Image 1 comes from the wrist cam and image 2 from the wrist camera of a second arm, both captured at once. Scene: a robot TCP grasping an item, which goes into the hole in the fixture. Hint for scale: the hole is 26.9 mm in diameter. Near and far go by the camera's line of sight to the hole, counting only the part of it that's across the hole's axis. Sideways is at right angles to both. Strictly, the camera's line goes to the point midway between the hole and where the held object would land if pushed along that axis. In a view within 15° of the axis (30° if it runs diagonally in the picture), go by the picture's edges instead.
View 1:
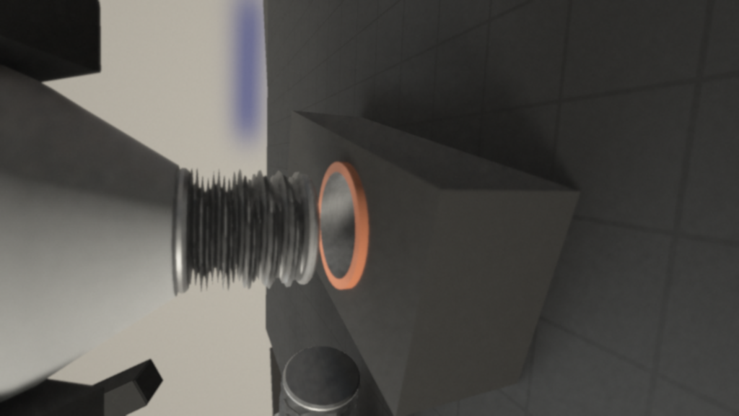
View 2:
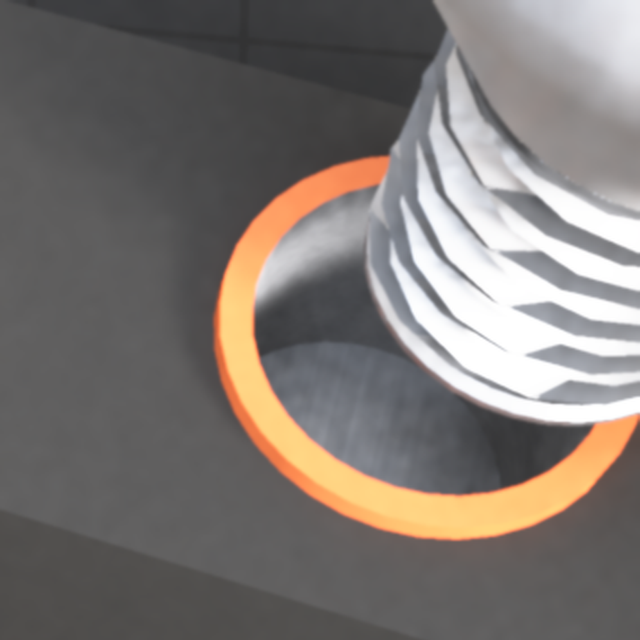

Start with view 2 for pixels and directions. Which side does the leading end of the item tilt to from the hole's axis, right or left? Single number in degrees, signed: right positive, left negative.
1
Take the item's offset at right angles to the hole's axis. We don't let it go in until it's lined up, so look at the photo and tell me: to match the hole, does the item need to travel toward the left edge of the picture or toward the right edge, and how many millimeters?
Toward the left edge, 4 mm
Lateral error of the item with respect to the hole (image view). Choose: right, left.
Right
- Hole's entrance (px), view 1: (335, 225)
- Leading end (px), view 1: (305, 228)
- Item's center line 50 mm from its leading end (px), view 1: (21, 232)
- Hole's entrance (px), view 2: (431, 333)
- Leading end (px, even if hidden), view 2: (539, 273)
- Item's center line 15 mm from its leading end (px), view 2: (617, 149)
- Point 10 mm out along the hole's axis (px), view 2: (473, 264)
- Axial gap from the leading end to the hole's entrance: 9 mm
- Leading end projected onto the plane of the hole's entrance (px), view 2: (498, 334)
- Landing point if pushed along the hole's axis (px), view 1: (342, 227)
